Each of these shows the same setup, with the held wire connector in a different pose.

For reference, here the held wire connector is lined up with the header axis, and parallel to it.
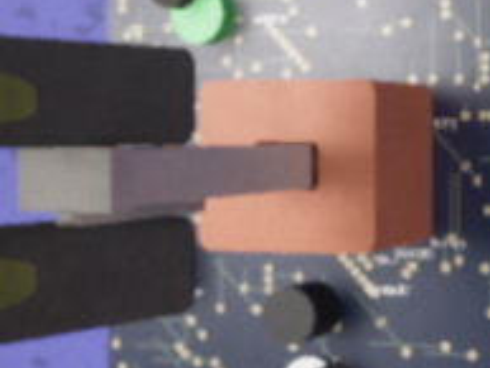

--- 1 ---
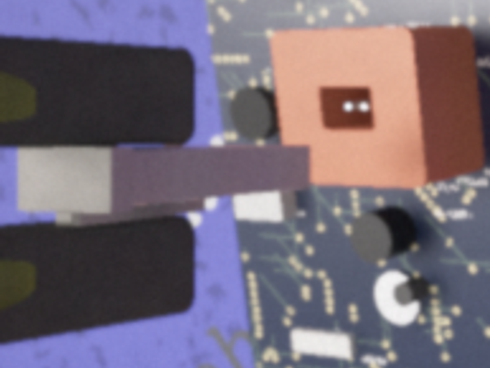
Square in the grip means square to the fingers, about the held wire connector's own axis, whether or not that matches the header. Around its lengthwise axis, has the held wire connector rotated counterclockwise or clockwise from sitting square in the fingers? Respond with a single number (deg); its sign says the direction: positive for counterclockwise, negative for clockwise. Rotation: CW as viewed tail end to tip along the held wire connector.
0
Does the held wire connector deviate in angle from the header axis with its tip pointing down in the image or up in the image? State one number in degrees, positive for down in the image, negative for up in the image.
+7
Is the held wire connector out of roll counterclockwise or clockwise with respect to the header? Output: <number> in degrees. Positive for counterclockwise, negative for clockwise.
0
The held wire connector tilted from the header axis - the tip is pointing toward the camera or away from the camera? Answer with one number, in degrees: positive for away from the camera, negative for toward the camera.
+10
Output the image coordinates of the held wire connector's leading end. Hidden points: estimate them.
[281, 166]
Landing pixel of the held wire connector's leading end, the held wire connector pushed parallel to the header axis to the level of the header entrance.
[360, 149]
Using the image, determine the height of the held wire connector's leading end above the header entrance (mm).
10.9 mm

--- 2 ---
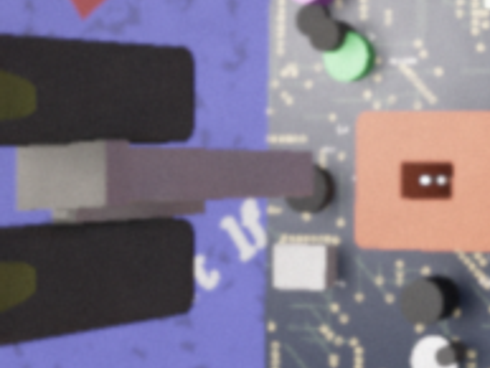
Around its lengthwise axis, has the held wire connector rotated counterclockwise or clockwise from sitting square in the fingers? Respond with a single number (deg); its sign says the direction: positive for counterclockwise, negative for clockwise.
+4
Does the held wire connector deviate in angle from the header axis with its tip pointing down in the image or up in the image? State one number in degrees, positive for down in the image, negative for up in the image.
+2
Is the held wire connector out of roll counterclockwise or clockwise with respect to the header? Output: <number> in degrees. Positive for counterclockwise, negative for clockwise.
+4
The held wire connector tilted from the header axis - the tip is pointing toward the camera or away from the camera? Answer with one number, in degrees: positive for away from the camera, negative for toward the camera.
-1
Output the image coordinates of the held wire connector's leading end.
[285, 174]
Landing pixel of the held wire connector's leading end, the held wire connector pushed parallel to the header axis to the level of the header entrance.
[426, 168]
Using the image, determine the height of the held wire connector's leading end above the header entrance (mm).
25.5 mm

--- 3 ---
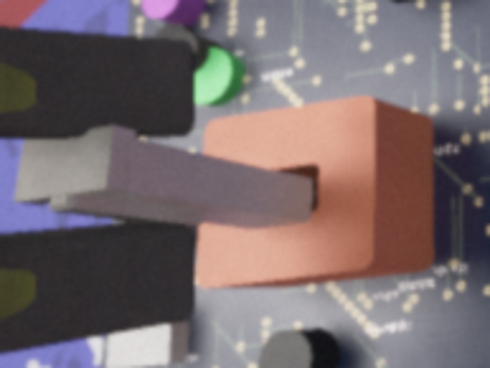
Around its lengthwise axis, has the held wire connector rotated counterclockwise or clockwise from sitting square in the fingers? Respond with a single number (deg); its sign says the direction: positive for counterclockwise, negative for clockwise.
+8
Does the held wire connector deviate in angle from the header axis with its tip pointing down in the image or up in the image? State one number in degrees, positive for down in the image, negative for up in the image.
+3
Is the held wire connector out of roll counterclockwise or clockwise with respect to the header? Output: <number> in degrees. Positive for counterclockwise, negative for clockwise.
0
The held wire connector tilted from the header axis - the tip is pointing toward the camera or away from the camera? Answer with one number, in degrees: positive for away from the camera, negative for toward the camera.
-1
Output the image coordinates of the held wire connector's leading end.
[282, 204]
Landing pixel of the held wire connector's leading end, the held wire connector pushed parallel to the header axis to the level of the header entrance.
[284, 204]
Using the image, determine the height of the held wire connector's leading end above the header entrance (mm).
0.3 mm

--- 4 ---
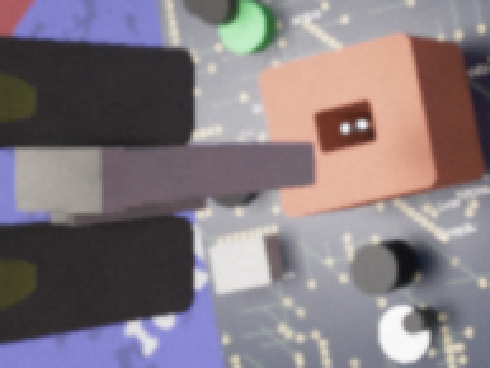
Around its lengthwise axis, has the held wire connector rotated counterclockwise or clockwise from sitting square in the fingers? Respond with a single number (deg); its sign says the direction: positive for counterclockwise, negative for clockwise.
0
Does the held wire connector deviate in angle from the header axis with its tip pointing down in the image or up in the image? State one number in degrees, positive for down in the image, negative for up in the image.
0
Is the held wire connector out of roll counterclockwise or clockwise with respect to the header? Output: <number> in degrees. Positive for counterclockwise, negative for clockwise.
-12
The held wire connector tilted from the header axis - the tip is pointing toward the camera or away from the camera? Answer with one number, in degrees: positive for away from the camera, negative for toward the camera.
-2
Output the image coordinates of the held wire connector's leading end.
[287, 163]
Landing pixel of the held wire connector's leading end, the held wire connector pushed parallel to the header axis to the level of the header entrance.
[361, 158]
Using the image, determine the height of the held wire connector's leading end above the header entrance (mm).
11.6 mm

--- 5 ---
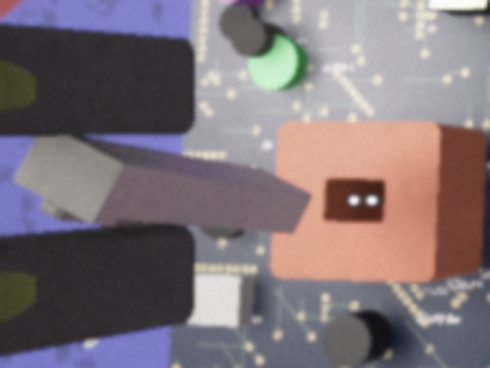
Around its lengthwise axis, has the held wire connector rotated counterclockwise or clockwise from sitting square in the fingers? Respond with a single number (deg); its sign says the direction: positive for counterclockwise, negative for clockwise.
-22
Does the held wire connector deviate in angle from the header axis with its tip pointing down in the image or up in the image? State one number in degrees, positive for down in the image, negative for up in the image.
+7
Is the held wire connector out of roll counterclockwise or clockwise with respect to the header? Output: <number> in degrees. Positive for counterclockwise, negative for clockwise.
-22
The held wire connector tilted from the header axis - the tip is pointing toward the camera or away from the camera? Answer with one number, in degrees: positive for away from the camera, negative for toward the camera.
+1
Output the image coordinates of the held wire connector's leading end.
[278, 201]
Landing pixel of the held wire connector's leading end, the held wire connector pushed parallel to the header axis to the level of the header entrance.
[344, 199]
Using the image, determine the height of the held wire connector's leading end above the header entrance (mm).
10.6 mm

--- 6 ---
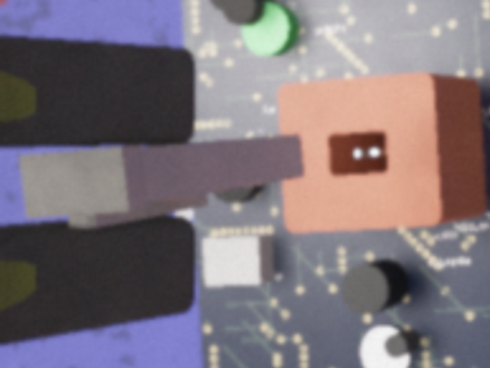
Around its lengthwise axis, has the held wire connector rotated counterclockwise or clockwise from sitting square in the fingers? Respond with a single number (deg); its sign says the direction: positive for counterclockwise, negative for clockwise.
+4
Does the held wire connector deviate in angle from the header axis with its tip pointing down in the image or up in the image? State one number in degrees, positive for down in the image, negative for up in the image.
-3
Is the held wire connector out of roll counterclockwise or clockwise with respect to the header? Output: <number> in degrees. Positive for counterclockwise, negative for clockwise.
+1
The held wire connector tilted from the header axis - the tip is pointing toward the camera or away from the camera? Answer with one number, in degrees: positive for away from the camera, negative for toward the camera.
+5
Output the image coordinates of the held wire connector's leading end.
[271, 157]
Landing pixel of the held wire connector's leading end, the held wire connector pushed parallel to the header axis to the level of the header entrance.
[358, 153]
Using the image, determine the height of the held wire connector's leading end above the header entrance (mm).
14.0 mm
